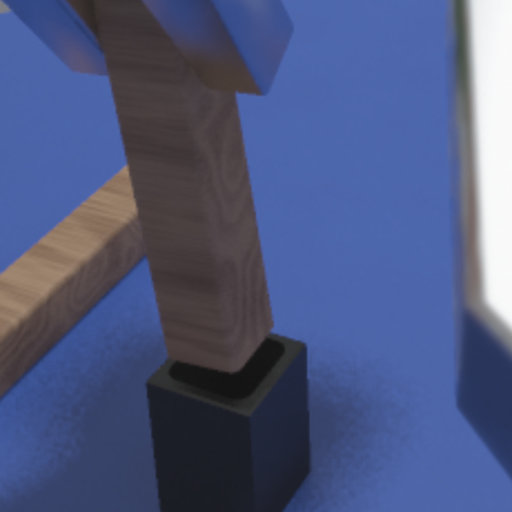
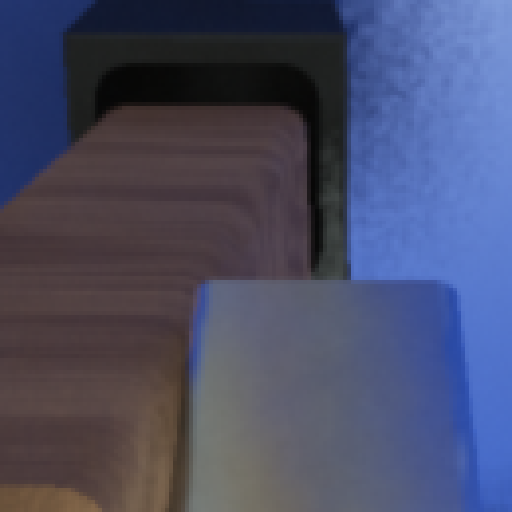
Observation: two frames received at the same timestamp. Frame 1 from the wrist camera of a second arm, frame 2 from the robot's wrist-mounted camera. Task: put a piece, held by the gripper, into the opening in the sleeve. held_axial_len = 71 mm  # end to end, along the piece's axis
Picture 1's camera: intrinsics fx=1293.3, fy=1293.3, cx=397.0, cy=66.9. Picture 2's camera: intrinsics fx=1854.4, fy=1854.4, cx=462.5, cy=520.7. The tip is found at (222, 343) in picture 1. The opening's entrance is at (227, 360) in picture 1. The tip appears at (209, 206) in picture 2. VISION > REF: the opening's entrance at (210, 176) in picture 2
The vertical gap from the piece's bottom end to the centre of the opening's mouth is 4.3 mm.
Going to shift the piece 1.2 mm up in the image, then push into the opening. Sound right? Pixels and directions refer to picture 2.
No. Tilt the piece's back end 6° right, pivoting on its tip. Then make that move, and slide it straight in.
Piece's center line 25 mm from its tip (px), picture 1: (196, 207)
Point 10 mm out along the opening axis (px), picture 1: (223, 309)
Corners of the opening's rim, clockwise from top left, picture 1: (211, 320), (290, 344), (244, 403), (162, 376)
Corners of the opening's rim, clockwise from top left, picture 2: (91, 63), (319, 62), (323, 283), (104, 286)
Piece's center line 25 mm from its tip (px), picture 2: (148, 304)
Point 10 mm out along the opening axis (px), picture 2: (205, 204)
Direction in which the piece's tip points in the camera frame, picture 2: [0.00, -0.36, 0.93]
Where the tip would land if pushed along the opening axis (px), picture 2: (211, 194)
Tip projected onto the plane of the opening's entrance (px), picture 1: (223, 364)

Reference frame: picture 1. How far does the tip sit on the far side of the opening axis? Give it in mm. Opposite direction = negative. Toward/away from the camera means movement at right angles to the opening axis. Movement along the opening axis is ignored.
-1.0
